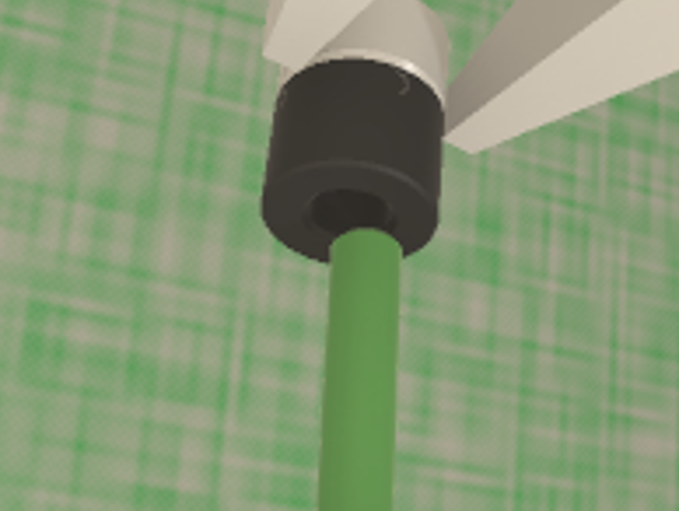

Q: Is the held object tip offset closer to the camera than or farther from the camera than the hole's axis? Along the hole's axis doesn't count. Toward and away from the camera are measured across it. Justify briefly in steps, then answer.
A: Tip at (367, 240), hole at (349, 218)
Gap along the axis ≈ 1.2 mm
Pushed straight in, it lands at (367, 230)
Its miss has a component of 9.7 px farther from the camera
Scale that way ≈ 6.09 px/mm
Offset = 9.7 / 6.09 = 1.6 mm
Answer: farther

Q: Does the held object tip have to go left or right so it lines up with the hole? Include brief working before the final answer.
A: Tip at (367, 240), hole at (349, 218)
Gap along the axis ≈ 1.2 mm
Pushed straight in, it lands at (367, 230)
Its miss has a component of 19.9 px right
Scale that way ≈ 10.42 px/mm
Offset = 19.9 / 10.42 = 1.9 mm
Answer: left

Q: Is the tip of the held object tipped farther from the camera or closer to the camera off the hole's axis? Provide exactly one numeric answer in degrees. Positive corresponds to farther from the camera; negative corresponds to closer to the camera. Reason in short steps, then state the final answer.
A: Tip at (367, 240)
20 mm back along its center line: (358, 428)
If it were straight, that would be at (352, 424)
The difference has a component of 3.6 px farther from the camera
At about 5.28 px/mm, that's 3.6 / 5.28 = 0.7 mm
Its rear end leans asin(0.7 / 20) = 2° that way, so its tip points closer to the camera
Answer: -2

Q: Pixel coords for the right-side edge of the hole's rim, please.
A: (389, 222)

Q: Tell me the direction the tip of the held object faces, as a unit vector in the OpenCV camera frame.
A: [-0.02, -0.86, 0.51]

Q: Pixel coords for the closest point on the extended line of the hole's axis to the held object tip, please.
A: (348, 228)

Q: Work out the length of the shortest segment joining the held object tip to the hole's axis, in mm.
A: 2.5
